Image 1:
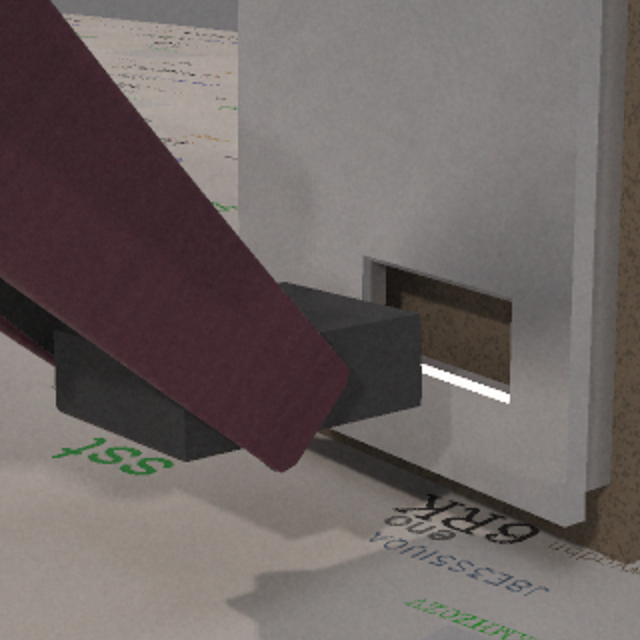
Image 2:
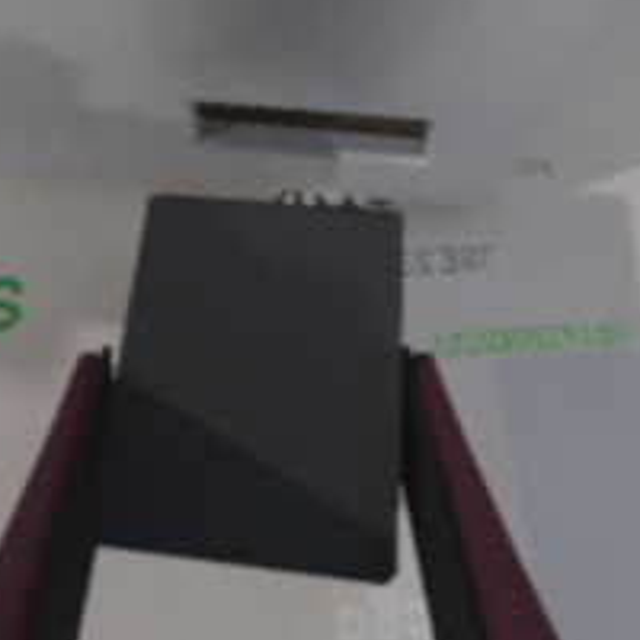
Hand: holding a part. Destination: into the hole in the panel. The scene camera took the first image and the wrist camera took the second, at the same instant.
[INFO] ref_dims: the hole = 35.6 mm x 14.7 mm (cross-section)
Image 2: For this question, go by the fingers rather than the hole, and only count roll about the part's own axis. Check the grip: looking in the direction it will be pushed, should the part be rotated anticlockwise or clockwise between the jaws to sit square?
It should be rotated clockwise between the jaws.
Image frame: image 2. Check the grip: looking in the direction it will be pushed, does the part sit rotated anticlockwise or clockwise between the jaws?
It sits rotated anticlockwise between the jaws.
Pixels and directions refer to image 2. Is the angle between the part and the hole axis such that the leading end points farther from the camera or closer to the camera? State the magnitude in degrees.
0°
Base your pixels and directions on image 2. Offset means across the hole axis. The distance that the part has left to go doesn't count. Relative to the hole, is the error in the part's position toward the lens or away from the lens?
Away from the lens
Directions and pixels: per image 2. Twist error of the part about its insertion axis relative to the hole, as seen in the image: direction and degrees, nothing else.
counterclockwise 3°
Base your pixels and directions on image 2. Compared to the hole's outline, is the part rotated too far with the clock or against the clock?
against
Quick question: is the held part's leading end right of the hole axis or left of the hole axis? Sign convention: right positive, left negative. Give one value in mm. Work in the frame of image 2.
-3
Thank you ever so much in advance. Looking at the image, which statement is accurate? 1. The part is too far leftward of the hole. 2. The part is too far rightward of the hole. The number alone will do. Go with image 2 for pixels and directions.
1
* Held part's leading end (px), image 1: (356, 339)
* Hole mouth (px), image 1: (432, 325)
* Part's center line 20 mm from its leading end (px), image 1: (246, 361)
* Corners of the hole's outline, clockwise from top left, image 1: (366, 261), (507, 303), (505, 396), (365, 346)
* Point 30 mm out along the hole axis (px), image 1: (274, 358)
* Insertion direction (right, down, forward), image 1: [0.70, -0.09, 0.70]
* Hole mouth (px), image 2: (308, 134)
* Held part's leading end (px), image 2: (278, 216)
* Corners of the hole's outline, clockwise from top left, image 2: (186, 103), (435, 123), (423, 163), (196, 144)
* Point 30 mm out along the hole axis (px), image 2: (291, 345)
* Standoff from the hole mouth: 13 mm
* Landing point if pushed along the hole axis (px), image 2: (286, 135)
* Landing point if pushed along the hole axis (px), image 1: (419, 327)
